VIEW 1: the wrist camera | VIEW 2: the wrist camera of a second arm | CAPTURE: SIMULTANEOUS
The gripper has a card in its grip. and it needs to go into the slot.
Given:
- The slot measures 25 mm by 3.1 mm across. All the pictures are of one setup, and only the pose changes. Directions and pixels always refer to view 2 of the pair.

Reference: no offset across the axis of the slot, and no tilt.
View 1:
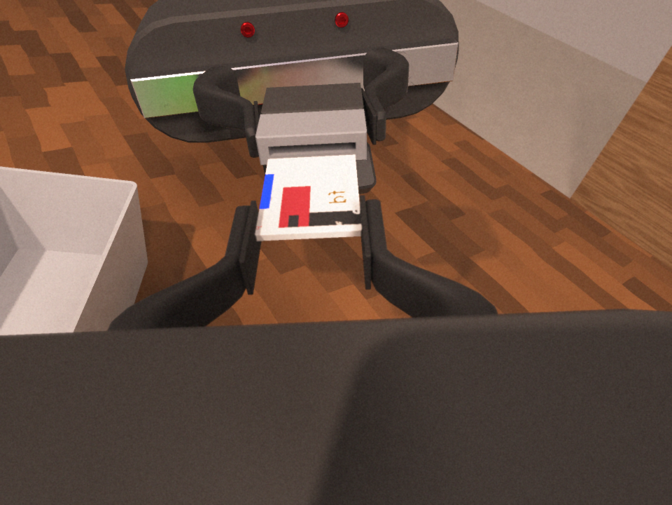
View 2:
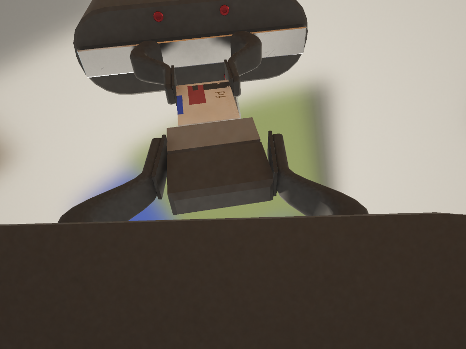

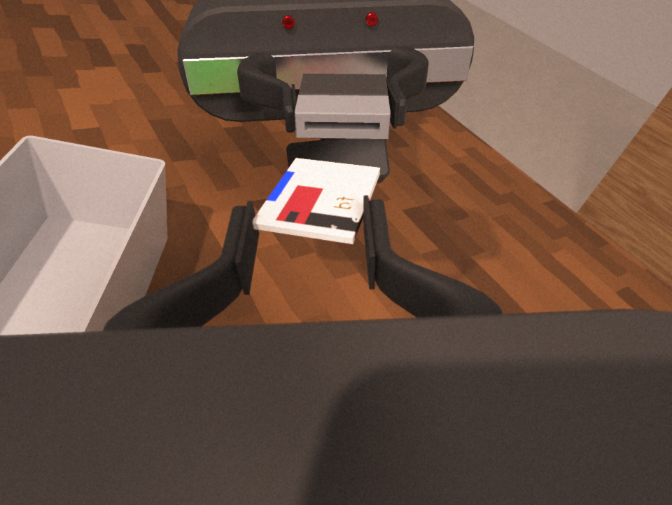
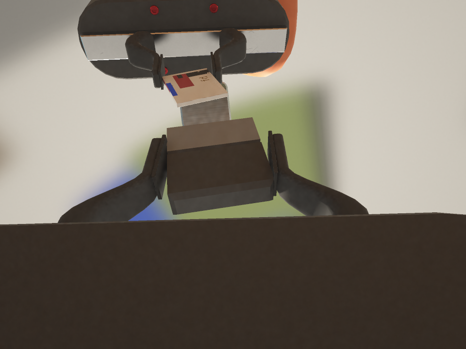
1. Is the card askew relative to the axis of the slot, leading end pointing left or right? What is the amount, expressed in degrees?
right, 13°

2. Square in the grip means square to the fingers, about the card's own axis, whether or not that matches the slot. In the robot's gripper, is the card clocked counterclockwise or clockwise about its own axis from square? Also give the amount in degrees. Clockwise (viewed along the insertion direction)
clockwise, 2°

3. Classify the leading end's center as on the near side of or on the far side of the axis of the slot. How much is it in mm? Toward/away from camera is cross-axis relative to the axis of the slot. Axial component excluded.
far side, 4 mm

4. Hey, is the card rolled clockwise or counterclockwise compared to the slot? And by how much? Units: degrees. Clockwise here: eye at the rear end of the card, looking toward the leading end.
counterclockwise, 1°

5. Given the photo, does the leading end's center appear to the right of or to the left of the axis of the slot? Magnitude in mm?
left, 1 mm

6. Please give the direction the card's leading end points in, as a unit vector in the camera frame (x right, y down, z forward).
[0.37, 0.59, -0.71]

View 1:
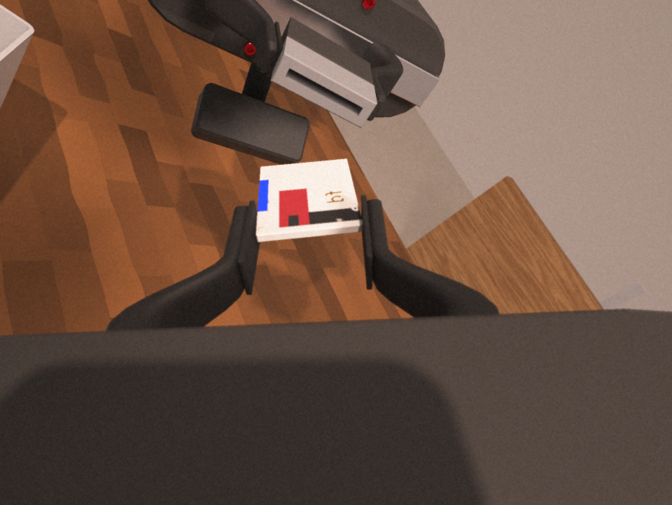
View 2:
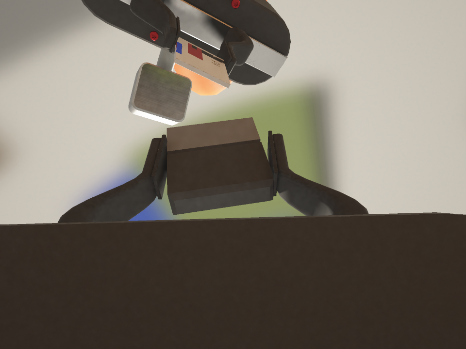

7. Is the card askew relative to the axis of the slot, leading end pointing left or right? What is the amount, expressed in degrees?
left, 2°

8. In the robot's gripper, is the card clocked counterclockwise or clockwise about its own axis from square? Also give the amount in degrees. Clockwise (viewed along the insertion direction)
0°

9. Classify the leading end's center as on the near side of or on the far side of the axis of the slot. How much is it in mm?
near side, 13 mm

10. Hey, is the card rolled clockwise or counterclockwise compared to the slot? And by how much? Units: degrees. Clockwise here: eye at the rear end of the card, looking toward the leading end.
counterclockwise, 32°

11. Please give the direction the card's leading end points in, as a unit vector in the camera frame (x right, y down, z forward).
[0.12, 0.60, -0.79]

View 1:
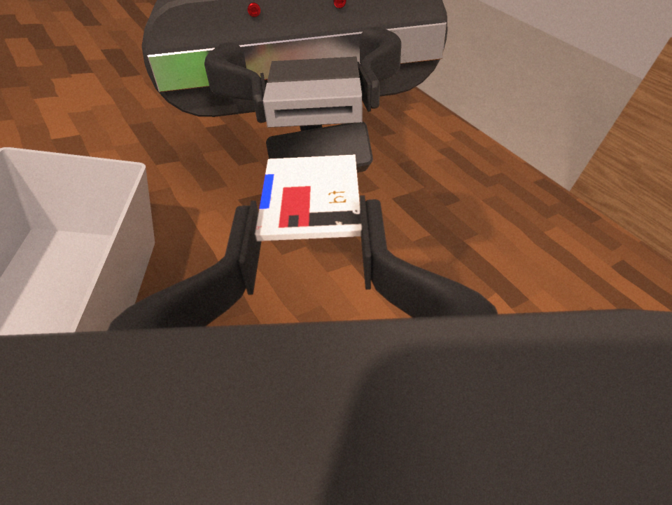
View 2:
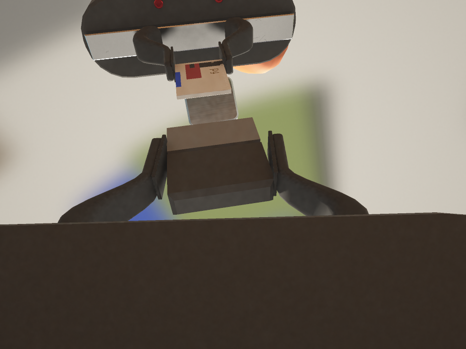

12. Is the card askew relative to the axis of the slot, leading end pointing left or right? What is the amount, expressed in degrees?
0°

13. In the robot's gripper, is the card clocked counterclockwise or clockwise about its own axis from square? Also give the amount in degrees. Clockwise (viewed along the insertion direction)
0°

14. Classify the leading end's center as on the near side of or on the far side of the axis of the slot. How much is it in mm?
0 mm

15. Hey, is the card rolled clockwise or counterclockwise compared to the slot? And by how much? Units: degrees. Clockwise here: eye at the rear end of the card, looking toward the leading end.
0°

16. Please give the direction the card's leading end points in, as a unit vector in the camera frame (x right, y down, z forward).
[0.16, 0.68, -0.72]

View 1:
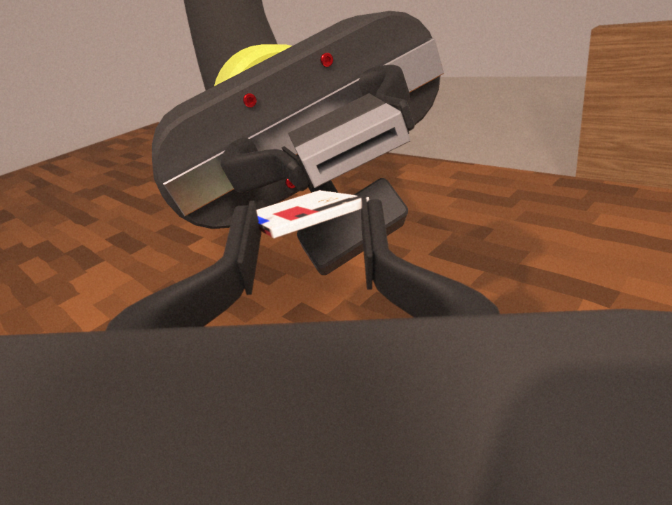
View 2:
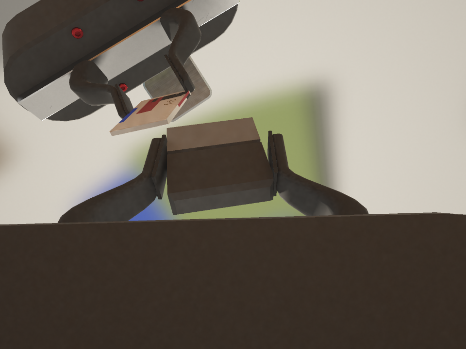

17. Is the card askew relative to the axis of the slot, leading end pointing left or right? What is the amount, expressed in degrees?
left, 18°

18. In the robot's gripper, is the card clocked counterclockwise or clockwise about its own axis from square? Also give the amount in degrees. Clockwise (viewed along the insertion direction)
counterclockwise, 12°

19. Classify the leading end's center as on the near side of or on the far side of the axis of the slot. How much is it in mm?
0 mm

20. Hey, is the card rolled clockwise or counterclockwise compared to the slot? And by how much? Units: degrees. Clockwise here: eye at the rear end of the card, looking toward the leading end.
clockwise, 13°

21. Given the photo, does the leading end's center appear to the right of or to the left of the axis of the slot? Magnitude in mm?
left, 26 mm

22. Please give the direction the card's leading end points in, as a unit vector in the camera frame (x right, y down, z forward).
[-0.15, 0.55, -0.82]

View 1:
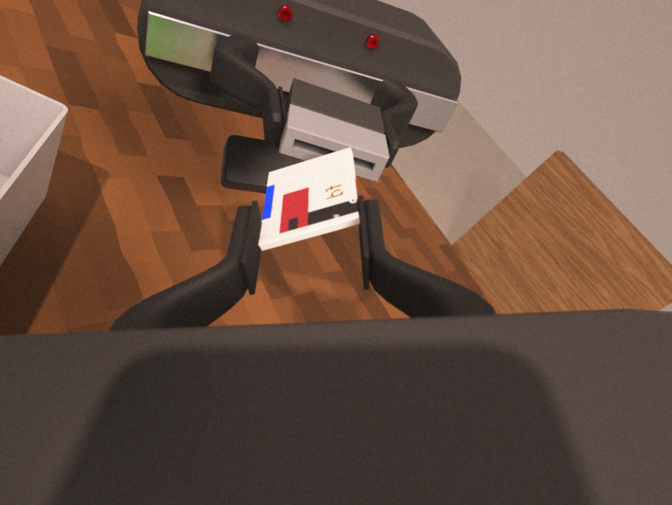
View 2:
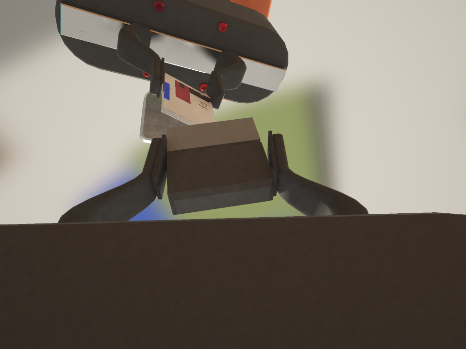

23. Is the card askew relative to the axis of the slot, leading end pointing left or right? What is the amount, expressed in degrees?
0°

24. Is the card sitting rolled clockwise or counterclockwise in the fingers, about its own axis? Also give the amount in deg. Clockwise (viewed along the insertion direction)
counterclockwise, 15°

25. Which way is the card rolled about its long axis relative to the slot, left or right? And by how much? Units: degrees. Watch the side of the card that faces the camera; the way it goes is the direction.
right, 38°

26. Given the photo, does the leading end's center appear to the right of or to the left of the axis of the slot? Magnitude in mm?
left, 7 mm

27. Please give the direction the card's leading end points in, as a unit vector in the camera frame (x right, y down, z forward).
[0.15, 0.65, -0.75]
